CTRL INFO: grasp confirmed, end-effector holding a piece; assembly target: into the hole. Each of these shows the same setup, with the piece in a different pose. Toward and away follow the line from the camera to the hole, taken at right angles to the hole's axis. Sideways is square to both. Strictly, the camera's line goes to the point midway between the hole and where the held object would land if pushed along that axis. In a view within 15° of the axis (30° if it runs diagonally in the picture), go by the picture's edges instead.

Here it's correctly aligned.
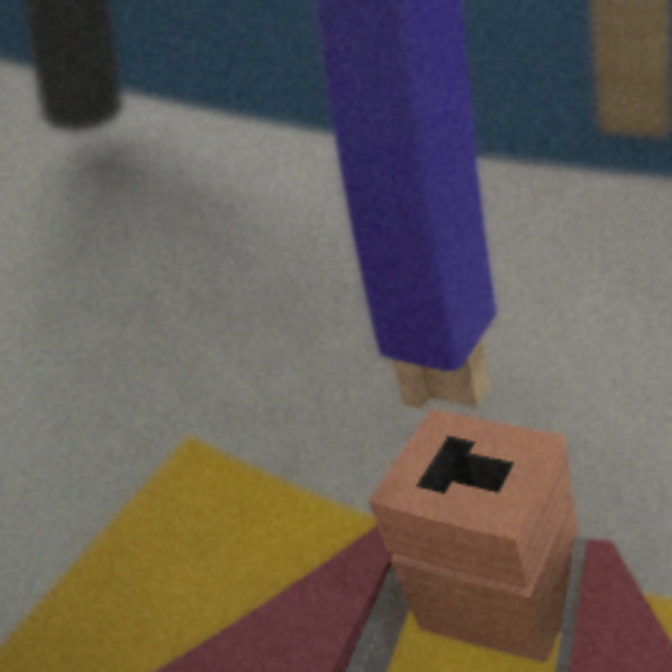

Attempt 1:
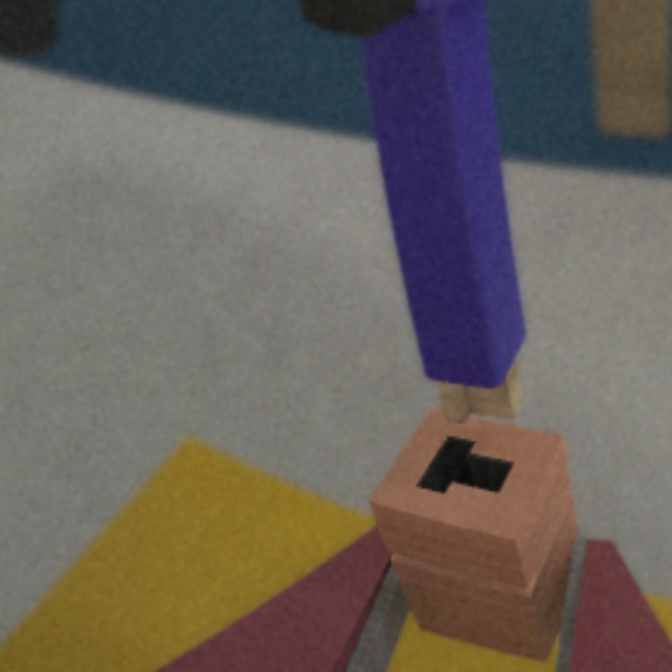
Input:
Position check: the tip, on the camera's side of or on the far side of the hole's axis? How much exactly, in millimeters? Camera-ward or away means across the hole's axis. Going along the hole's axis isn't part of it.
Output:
4.9 mm to the far side
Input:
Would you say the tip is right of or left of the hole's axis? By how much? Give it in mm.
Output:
3.0 mm right
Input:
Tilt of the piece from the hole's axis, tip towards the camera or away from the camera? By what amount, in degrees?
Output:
1° towards

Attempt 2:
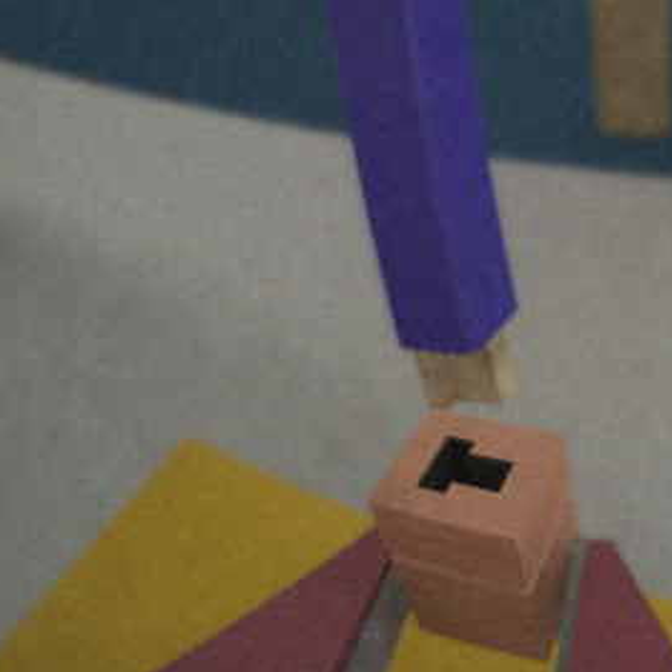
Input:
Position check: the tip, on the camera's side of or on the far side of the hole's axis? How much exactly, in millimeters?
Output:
1.2 mm to the camera's side
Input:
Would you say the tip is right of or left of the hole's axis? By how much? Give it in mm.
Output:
2.2 mm right
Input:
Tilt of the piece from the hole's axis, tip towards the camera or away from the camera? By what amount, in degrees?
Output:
12° towards

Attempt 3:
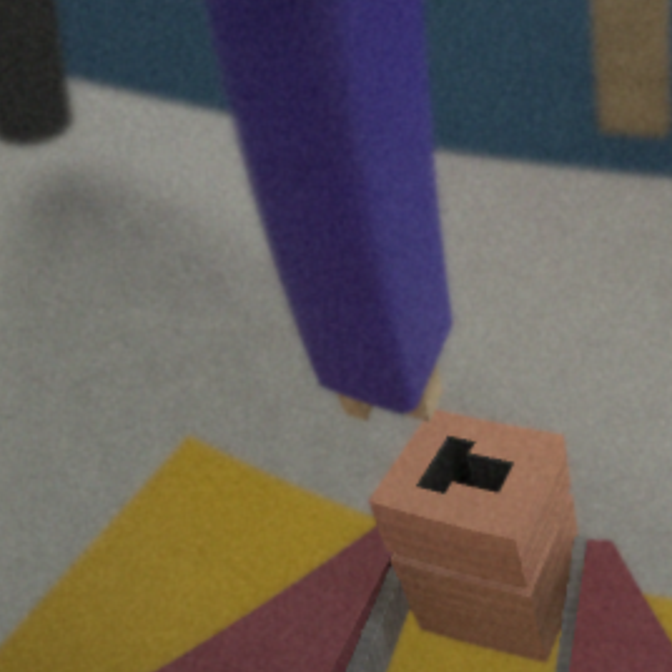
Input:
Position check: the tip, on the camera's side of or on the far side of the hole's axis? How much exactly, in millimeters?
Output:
6.4 mm to the camera's side
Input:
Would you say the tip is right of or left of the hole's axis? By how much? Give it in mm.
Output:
4.3 mm left
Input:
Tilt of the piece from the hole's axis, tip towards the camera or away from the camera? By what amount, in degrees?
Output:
19° away

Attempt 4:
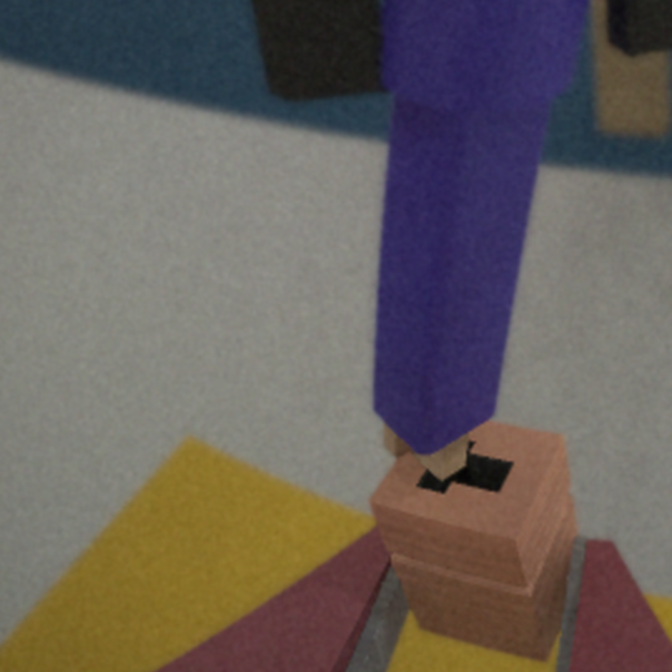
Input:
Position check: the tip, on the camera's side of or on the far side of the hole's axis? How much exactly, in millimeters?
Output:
1.9 mm to the far side
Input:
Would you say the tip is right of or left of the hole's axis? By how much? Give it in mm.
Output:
3.2 mm left
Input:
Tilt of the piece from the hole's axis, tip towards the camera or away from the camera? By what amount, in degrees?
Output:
9° away

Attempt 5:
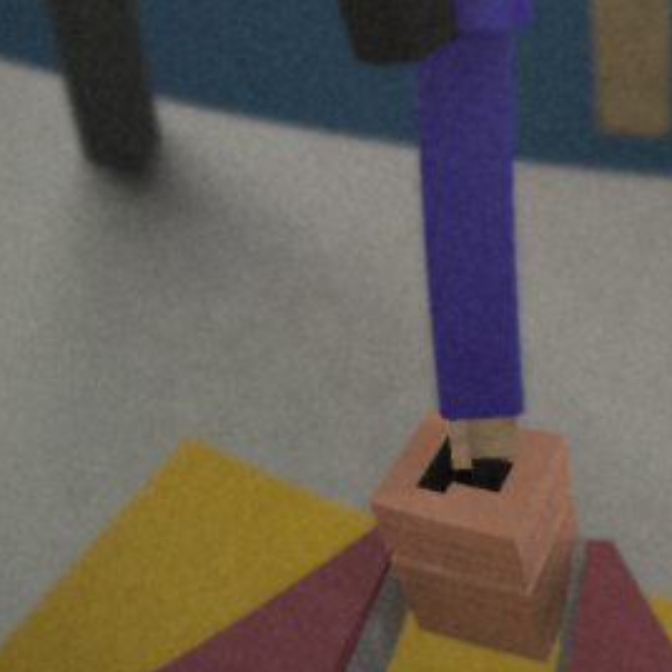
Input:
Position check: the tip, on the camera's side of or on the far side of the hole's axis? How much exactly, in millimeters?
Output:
1.7 mm to the far side
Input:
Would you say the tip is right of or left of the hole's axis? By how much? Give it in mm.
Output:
1.8 mm right
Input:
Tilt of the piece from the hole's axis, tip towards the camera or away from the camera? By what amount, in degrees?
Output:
9° towards

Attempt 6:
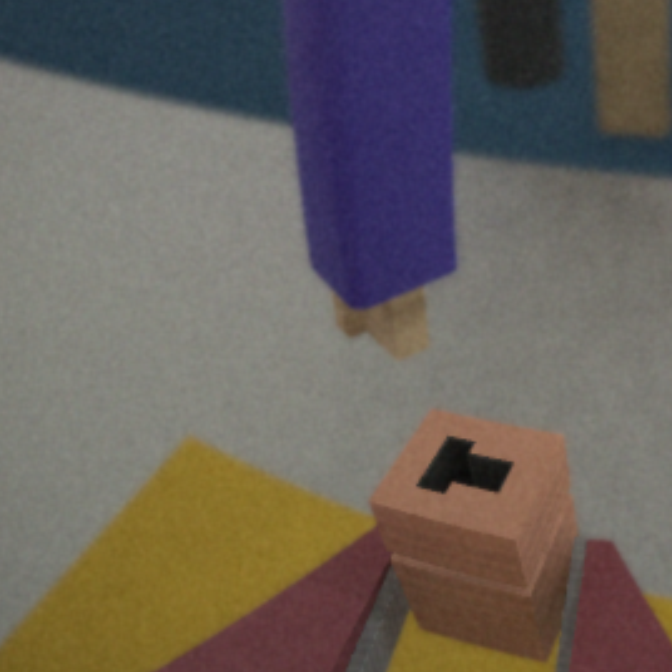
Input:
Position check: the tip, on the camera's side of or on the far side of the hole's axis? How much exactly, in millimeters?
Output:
2.8 mm to the camera's side
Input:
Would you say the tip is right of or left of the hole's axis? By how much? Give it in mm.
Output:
3.8 mm left
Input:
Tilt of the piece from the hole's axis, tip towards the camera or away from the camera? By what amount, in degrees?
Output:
4° away
